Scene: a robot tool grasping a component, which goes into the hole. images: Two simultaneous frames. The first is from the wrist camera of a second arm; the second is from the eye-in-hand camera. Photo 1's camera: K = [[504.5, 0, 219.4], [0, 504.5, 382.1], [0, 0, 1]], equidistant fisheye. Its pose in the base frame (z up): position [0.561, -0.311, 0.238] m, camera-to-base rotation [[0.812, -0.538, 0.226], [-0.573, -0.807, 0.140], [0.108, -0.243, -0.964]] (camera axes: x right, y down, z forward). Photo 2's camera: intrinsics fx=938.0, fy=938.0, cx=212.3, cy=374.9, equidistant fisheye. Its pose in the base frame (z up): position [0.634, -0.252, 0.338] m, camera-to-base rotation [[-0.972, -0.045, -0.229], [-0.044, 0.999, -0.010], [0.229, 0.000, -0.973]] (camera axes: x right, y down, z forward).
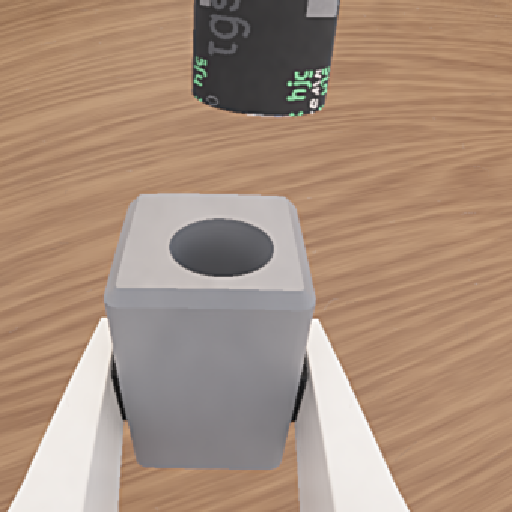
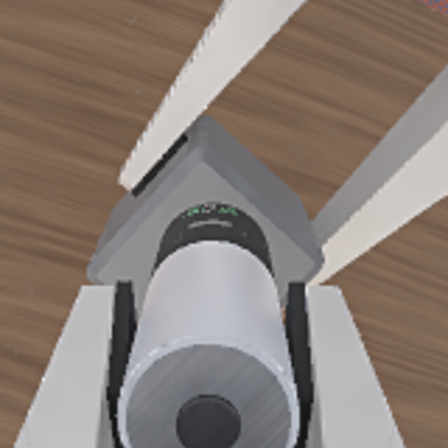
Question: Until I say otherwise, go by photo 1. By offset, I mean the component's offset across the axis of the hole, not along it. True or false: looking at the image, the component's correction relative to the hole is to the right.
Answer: False
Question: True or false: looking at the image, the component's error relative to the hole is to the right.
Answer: True
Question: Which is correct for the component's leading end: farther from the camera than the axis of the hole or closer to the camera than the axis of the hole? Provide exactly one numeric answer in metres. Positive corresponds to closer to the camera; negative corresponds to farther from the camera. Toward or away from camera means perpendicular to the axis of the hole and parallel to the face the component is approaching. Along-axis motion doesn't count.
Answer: 0.0055
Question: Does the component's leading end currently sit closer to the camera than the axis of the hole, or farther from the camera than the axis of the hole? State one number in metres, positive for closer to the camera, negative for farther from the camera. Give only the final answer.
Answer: 0.0055
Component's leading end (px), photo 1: (258, 96)
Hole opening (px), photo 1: (221, 245)
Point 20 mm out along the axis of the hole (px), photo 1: (224, 142)
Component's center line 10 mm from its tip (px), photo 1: (264, 28)
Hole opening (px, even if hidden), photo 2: (210, 250)
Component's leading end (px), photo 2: (213, 257)
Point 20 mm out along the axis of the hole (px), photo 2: (210, 280)
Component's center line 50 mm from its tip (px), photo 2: (210, 367)
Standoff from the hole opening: 0.0297 m
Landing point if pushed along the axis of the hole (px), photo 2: (213, 215)
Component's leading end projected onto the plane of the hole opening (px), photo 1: (247, 264)
